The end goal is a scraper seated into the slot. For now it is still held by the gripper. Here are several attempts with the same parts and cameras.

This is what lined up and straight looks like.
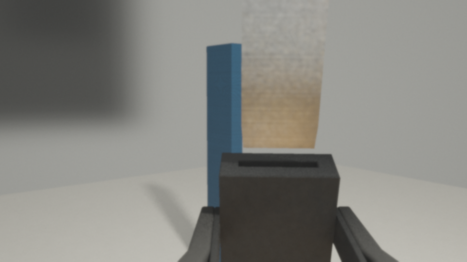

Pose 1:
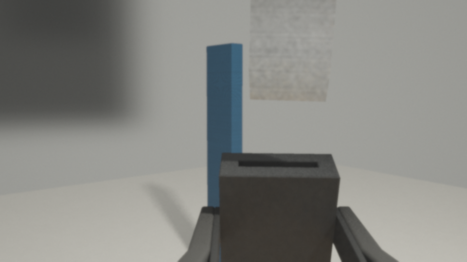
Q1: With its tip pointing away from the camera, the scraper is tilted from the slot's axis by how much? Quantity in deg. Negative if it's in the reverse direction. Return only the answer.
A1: -7
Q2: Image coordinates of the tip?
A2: (287, 100)

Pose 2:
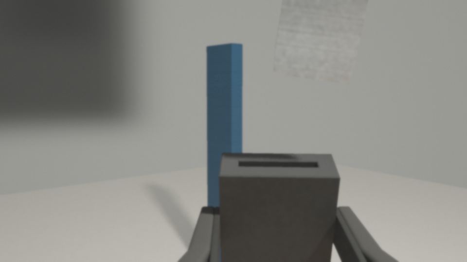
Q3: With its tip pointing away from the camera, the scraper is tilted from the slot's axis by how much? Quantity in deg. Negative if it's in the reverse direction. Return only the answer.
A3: -10
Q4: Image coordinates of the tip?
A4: (310, 78)

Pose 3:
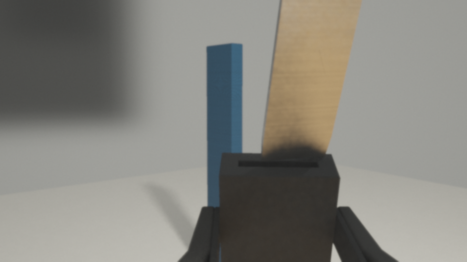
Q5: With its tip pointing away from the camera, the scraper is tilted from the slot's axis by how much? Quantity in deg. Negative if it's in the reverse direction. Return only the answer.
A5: 4
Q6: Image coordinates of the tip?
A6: (293, 158)

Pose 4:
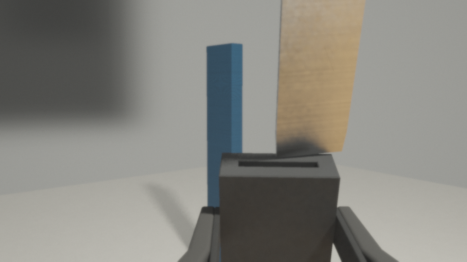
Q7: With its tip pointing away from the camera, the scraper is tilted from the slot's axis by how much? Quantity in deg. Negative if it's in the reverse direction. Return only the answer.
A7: 6
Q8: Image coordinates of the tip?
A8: (309, 153)

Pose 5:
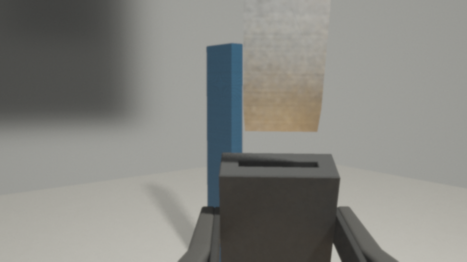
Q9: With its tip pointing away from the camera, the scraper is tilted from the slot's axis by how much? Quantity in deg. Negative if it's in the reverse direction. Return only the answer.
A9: 0
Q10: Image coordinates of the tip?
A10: (280, 131)

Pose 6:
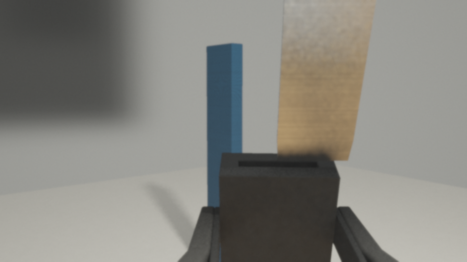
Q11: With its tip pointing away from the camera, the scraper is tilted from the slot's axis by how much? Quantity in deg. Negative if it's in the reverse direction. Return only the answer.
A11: 6
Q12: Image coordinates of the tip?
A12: (312, 160)

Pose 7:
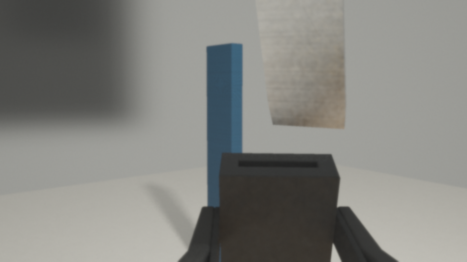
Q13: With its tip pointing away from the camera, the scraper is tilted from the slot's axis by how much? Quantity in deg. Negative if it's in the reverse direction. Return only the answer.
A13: 5
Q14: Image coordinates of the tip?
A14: (307, 126)
